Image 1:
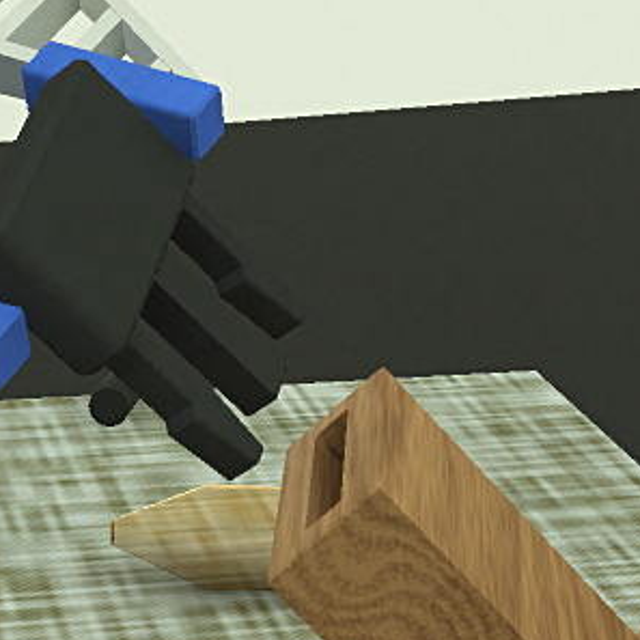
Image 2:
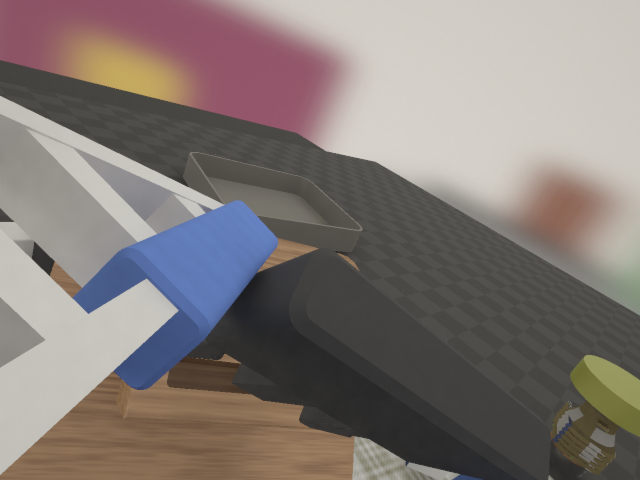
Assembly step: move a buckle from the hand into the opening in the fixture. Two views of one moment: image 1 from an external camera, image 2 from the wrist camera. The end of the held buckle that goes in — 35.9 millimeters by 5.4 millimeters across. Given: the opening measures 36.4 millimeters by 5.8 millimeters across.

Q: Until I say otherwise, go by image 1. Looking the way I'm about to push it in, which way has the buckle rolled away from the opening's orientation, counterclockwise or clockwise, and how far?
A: Clockwise, 20.4°.

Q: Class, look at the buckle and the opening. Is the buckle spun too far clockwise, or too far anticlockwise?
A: clockwise

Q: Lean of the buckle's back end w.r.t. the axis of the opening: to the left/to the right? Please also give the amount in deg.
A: 2.4 degrees left

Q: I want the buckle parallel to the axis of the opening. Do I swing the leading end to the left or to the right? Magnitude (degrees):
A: 2.4 degrees left

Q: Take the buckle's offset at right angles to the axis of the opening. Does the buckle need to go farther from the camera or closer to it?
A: Closer to the camera, by 4.7 mm.

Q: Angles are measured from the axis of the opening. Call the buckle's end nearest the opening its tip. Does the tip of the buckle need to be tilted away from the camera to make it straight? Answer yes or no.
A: no

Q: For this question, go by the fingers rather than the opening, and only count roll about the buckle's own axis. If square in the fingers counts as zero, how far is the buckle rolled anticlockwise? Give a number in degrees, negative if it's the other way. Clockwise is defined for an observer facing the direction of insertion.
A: 15.7

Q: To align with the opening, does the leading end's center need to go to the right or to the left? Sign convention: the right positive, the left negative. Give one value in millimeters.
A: -1.2

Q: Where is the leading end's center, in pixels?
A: x=269, y=391

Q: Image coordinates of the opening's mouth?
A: x=327, y=466

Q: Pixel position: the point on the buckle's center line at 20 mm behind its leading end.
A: x=158, y=285

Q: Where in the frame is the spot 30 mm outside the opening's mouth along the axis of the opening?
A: x=160, y=292

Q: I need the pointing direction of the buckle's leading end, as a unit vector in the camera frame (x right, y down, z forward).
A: [0.67, 0.63, 0.40]

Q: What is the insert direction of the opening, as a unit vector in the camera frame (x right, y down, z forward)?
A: [0.67, 0.70, 0.24]

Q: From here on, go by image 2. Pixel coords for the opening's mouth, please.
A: x=258, y=380

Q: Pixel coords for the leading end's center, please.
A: x=252, y=377

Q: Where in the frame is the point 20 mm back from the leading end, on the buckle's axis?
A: x=316, y=379

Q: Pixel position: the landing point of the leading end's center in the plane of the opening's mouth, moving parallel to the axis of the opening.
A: x=236, y=377

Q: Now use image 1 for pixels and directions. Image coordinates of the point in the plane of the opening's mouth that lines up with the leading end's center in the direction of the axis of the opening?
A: x=329, y=453

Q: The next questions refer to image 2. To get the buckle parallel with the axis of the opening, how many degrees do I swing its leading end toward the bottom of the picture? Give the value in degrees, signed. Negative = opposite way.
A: 0.9
